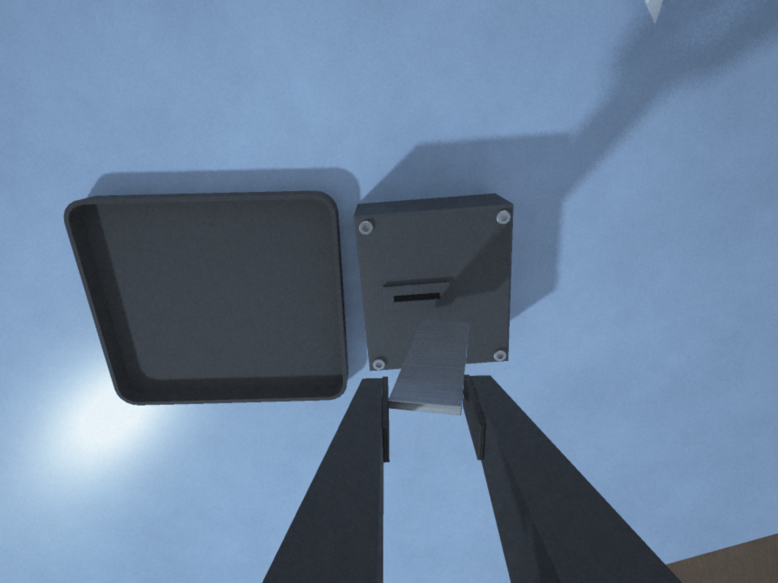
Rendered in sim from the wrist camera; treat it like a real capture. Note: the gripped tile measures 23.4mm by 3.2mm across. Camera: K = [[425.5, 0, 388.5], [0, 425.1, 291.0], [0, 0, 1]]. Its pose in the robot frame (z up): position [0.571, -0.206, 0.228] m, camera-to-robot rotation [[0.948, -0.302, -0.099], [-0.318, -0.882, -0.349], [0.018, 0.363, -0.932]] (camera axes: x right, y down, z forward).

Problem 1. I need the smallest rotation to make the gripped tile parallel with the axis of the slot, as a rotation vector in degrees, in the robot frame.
[10, 10, 0]

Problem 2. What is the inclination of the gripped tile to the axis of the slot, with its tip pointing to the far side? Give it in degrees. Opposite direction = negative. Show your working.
Tip at [444, 324]
50 mm back along its center line: [434, 367]
If it were straight, that would be at [463, 380]
The difference has a component of 17.3 px to the near side
At about 2.22 px/mm, that's 17.3 / 2.22 = 7.8 mm
Its rear end leans asin(7.8 / 50) = 9° that way, so its tip points to the far side
=> 9

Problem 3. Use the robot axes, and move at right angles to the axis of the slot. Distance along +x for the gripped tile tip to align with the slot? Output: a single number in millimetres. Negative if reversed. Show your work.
Move right ≈ -9.9 mm, along [1.00, -0.05, 0.00]
Move to the far side ≈ -13.6 mm, along [-0.05, -1.00, 0.00]
x: -9.9 × 1.0 + -13.6 × -0.05 = -9.2 mm
=> -9.2

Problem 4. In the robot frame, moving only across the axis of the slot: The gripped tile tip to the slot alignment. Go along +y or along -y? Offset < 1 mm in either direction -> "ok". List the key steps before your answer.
Move right ≈ -9.9 mm, along [1.00, -0.05, 0.00]
Move to the far side ≈ -13.6 mm, along [-0.05, -1.00, 0.00]
y: -9.9 × -0.05 + -13.6 × -1.0 = 14.1 mm
=> +y

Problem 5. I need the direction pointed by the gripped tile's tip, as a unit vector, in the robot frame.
[0.18, -0.17, -0.97]

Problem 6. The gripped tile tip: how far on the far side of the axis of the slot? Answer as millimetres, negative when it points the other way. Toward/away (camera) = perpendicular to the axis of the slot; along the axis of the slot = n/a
13.6

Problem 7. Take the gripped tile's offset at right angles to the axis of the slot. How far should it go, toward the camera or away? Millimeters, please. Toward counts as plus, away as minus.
+13.6 mm

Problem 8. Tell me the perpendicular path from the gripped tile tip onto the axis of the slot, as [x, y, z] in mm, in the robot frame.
[-9.3, 14.1, 0.0]

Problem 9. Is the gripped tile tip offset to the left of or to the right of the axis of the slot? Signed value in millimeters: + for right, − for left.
9.9

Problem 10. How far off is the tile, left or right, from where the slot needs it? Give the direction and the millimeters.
9.9 mm right

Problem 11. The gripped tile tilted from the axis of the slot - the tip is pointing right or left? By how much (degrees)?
Right, 11°

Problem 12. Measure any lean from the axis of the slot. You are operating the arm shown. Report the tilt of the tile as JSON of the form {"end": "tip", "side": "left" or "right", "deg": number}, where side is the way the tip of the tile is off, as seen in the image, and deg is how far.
{"end": "tip", "side": "right", "deg": 11}
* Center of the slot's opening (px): [417, 297]
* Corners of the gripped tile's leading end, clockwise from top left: [421, 320], [468, 322], [468, 328], [421, 326]
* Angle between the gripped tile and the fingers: 13°
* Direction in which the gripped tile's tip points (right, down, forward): [0.21, -0.26, 0.94]
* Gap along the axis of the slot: 10.1 mm
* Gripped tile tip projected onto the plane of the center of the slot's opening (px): [442, 315]
